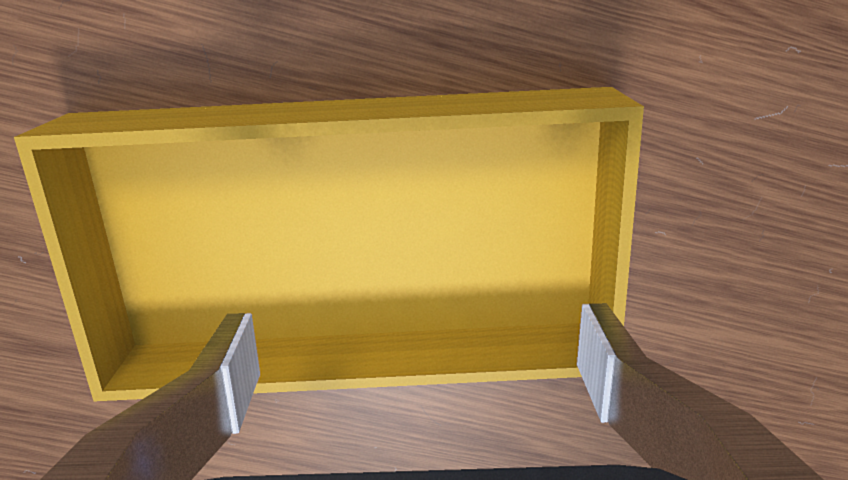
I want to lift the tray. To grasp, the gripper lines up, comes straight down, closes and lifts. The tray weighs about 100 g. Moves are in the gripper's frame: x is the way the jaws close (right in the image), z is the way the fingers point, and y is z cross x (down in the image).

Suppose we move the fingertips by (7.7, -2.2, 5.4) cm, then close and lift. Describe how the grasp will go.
It's held firmly, and lifts cleanly.

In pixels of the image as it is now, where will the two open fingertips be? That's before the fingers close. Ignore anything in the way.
(519, 189) and (776, 182)

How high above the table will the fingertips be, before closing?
2.0 cm

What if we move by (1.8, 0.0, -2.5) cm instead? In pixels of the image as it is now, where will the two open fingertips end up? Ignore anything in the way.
(313, 401) and (685, 390)

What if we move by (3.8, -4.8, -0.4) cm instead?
(395, 170) and (765, 161)
